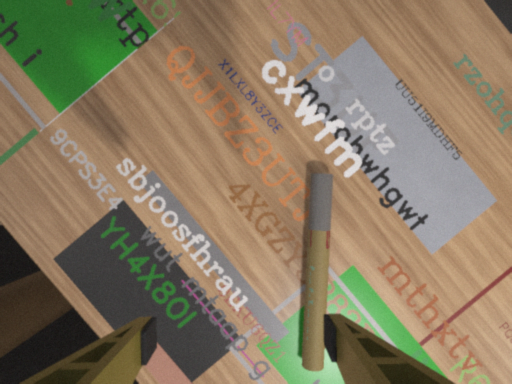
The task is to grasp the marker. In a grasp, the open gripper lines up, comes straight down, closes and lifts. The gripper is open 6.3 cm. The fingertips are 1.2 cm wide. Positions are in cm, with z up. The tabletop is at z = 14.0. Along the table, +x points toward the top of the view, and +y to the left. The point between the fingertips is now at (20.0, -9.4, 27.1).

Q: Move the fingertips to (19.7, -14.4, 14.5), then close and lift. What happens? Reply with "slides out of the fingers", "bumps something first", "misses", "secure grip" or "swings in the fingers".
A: secure grip

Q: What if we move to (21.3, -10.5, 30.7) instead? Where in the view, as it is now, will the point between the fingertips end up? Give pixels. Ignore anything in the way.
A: (276, 339)
